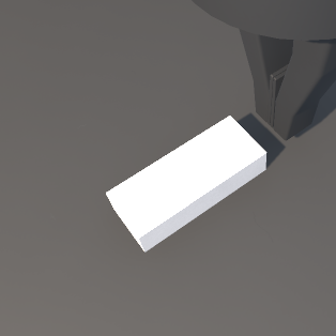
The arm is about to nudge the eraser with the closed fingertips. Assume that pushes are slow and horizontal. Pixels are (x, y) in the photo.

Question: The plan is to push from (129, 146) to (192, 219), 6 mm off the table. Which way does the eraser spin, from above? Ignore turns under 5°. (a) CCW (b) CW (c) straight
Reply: a
